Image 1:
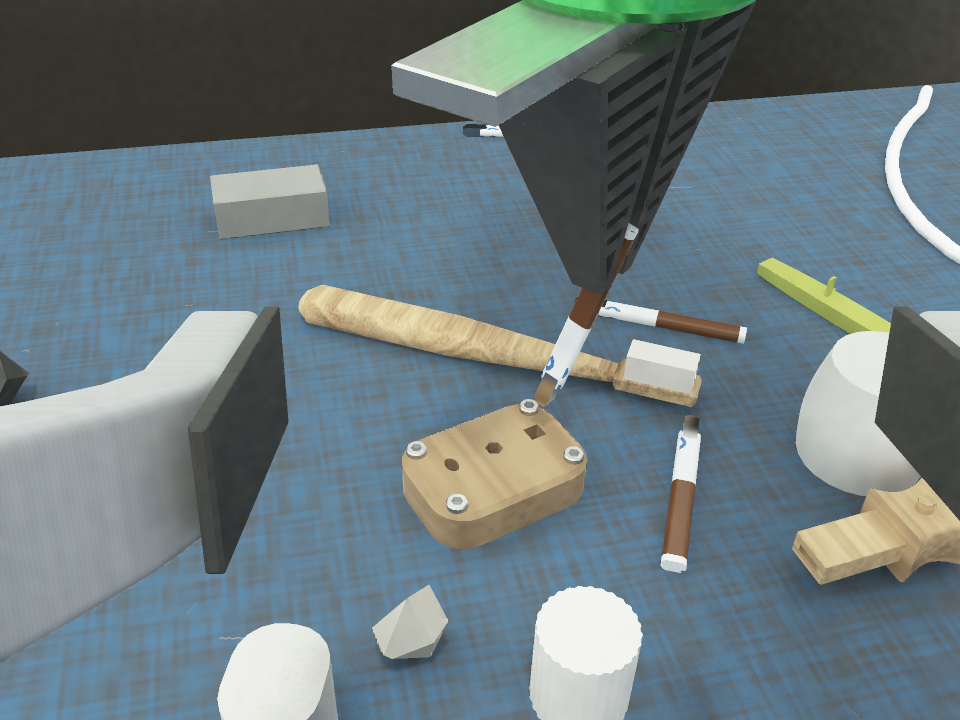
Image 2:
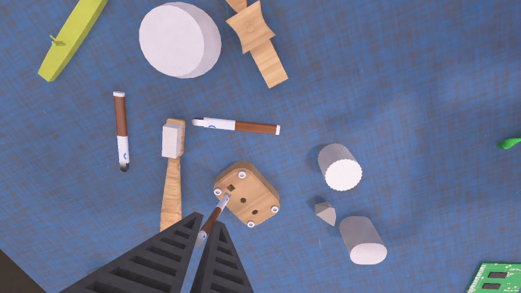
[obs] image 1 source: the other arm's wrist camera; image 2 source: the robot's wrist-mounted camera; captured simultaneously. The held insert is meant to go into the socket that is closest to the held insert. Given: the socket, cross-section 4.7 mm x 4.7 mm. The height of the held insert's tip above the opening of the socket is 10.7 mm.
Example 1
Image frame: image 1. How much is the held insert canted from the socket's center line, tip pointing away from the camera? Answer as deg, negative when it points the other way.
-2

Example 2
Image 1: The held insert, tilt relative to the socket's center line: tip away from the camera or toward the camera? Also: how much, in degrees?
Toward, 2 deg

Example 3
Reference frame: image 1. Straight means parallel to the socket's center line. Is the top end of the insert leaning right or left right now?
Right

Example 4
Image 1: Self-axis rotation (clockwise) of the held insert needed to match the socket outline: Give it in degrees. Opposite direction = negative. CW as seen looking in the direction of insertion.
24

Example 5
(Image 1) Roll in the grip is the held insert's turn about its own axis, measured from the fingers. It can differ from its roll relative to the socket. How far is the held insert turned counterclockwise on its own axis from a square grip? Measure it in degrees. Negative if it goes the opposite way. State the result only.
-1
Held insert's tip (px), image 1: [541, 402]
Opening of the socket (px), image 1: [534, 431]
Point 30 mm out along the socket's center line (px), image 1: [541, 347]
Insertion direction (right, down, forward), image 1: [-0.02, 0.78, 0.62]
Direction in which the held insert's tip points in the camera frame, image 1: [-0.31, 0.75, 0.59]
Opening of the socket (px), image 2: [230, 188]
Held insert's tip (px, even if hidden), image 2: [227, 195]
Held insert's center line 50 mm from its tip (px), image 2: [205, 230]
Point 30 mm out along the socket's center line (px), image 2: [224, 216]
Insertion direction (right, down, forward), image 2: [0.03, -0.40, 0.92]
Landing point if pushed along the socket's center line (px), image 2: [230, 186]
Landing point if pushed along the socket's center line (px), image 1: [539, 431]
